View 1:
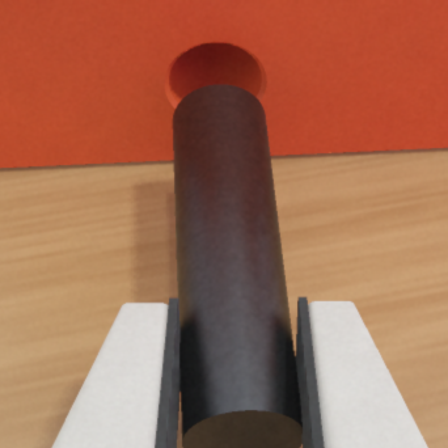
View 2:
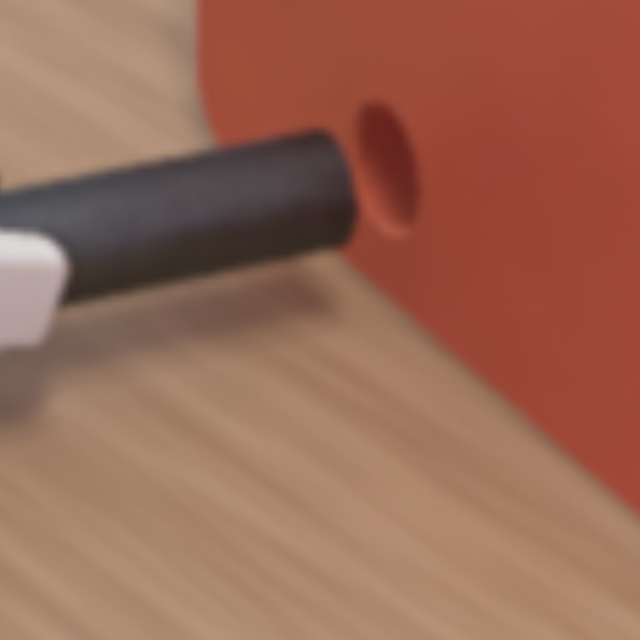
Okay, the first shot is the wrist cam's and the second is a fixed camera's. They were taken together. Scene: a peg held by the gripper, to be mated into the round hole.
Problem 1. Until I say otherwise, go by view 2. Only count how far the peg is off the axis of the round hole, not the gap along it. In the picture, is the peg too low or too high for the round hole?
It's too low in the picture.

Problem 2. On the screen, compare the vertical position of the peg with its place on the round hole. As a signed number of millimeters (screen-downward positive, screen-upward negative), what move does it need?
-1 mm
